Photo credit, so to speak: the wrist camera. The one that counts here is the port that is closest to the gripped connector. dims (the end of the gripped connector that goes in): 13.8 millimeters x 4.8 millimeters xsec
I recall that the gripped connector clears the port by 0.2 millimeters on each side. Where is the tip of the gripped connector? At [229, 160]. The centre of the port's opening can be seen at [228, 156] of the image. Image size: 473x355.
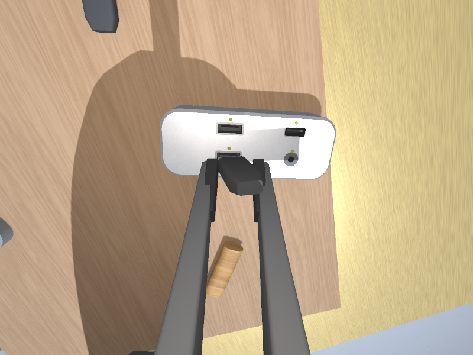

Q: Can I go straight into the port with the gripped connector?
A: No. Swing the gripped connector's rear end 10.1° to the left, pivoting on its tip. Twist it 2.7° clockwise, as seen from its rear end. Then guide it straight in.
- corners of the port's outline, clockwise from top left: [217, 152], [240, 153], [239, 161], [216, 160]
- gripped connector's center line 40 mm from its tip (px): [249, 186]
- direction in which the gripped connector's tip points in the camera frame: [-0.25, -0.35, 0.91]
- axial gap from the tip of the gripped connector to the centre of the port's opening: 8 mm
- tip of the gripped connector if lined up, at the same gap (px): [229, 160]
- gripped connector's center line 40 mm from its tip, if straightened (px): [233, 189]
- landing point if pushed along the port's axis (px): [228, 156]
